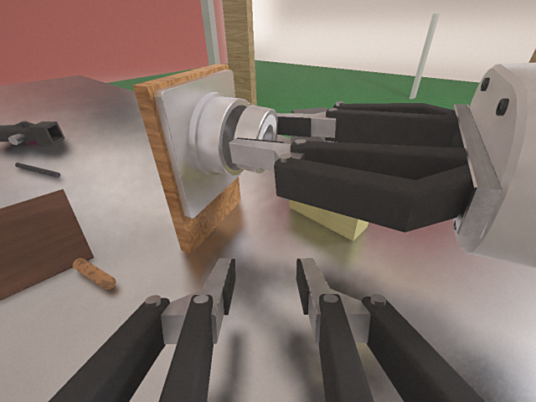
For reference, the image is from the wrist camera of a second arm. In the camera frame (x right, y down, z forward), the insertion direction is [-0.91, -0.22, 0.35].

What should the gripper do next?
Swing the held component's rear end 4 deg toward the top of the picture and 5 deg toward the viewer, pivoting on its leading end. Shift the held component 1 mm toward the bottom of the picture and 2 mm toward the viewer. Then push it straight in.
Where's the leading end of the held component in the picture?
(247, 138)
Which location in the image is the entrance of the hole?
(239, 138)
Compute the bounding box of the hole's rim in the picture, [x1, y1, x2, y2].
[222, 105, 254, 170]
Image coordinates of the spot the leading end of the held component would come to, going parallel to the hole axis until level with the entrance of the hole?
(242, 137)
